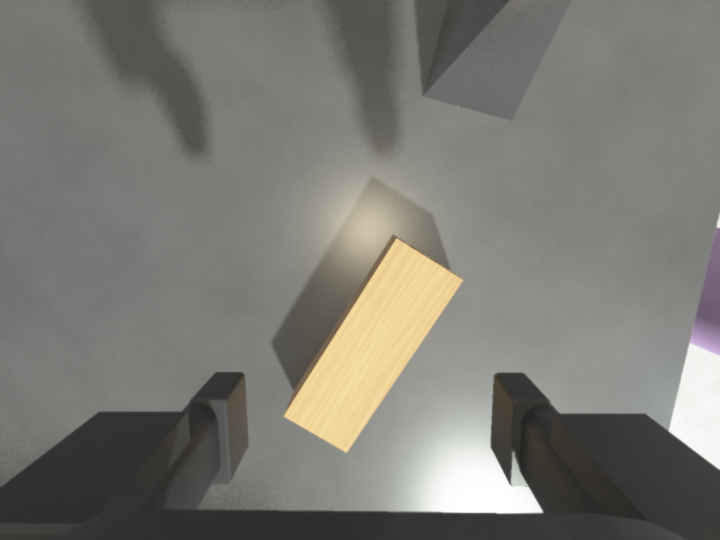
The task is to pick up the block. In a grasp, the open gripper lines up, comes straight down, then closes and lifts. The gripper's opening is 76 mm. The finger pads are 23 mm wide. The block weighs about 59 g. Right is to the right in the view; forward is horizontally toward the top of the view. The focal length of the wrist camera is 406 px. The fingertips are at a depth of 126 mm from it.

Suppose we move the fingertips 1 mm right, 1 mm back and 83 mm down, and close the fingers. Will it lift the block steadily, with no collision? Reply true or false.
true
